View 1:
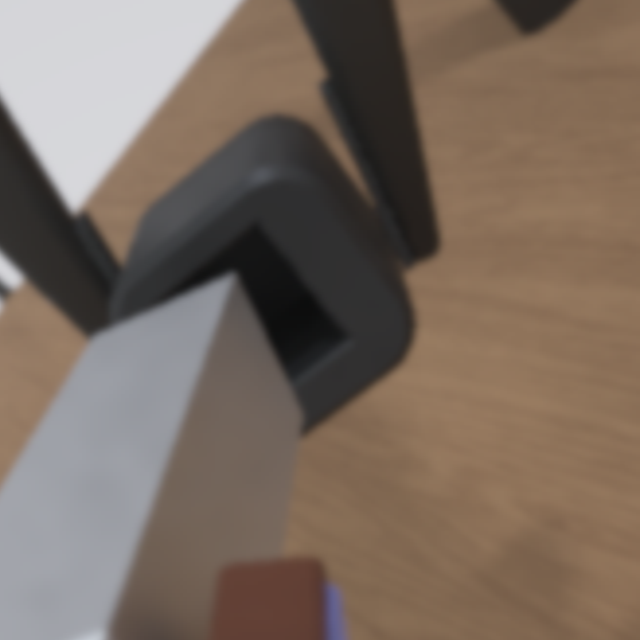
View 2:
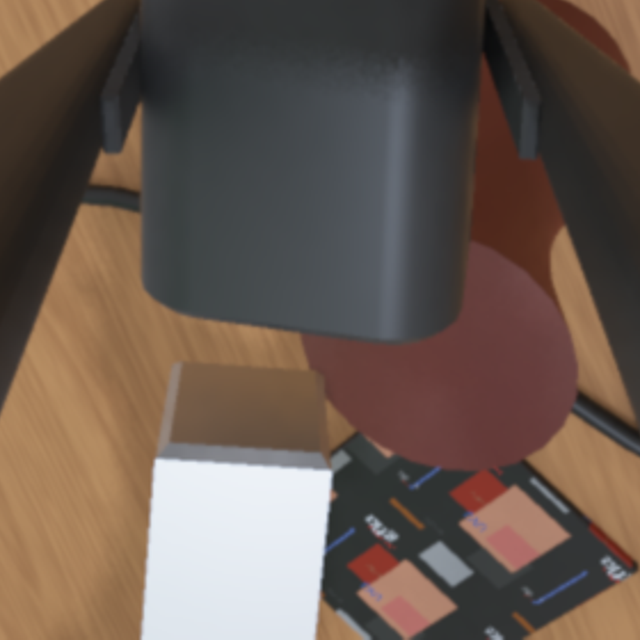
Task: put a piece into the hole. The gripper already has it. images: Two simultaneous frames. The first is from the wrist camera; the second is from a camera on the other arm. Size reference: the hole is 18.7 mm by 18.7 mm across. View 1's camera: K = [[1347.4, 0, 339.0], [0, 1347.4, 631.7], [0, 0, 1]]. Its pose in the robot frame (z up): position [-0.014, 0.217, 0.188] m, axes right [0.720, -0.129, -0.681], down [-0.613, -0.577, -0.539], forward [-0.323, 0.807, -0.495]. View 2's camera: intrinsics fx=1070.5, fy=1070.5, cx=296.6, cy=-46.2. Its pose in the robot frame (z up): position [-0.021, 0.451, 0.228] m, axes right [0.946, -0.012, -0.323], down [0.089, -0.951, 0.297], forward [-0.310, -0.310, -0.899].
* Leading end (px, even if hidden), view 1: (200, 372)
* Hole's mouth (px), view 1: (247, 328)
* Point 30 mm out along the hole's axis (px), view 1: (243, 414)
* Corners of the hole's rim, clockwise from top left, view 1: (143, 316), (258, 225), (349, 341), (237, 425)
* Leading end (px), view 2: (247, 404)
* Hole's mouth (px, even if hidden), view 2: (294, 265)
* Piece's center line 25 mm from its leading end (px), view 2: (229, 602)
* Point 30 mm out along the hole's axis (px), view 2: (287, 503)
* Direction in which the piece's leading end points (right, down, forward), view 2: [0.09, -0.98, -0.16]
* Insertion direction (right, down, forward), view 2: [0.03, -0.98, -0.20]
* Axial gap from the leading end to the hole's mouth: 15.8 mm
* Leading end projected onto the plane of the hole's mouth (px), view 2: (249, 273)
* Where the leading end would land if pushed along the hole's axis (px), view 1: (206, 330)
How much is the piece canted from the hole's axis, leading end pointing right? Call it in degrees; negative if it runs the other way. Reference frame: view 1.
+4
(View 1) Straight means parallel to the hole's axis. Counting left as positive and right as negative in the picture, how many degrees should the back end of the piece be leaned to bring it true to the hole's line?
-4°
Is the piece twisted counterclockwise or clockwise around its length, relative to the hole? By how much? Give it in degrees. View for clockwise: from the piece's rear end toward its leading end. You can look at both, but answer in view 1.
Clockwise, 13°
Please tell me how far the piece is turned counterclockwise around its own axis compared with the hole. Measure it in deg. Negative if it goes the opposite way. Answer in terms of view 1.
-13
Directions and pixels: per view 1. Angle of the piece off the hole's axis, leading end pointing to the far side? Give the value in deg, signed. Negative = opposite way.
0
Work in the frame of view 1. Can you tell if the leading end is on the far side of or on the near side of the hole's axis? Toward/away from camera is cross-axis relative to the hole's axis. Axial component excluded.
Far side
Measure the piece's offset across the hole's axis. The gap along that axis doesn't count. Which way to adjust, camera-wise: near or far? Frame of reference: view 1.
Near.
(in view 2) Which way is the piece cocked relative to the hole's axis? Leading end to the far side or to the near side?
Far side
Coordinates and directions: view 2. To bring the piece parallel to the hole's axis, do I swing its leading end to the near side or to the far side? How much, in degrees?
Near side, 2°
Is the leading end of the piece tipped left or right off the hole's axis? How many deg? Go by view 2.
Right, 3°
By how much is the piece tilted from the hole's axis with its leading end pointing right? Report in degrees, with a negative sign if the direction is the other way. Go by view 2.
+3
